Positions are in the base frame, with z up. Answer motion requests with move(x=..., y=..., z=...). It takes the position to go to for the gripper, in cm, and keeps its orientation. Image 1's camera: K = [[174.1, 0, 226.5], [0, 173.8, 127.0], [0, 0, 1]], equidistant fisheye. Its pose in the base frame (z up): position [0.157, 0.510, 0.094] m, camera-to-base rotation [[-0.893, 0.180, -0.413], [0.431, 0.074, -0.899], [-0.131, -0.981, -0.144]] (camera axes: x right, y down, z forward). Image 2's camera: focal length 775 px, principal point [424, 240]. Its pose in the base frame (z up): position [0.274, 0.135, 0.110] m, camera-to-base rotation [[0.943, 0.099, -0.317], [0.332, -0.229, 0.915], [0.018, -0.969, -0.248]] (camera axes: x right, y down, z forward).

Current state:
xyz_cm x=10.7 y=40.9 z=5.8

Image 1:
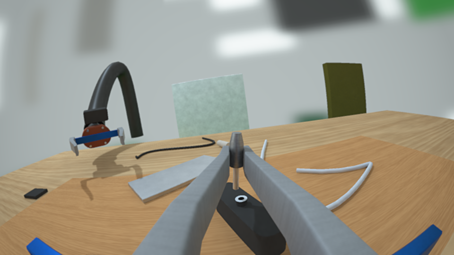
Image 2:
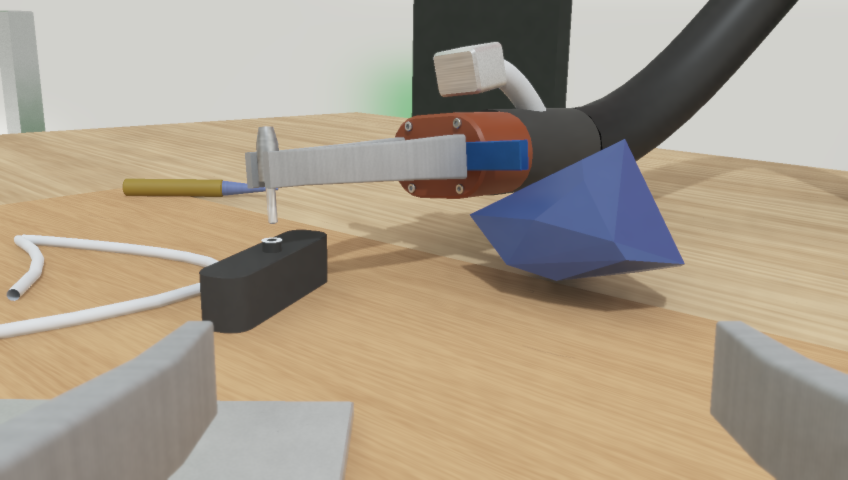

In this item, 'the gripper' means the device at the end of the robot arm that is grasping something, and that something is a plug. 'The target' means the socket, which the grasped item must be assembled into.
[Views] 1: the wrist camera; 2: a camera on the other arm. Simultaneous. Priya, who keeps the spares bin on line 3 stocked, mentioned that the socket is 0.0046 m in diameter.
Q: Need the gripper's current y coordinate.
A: 40.9
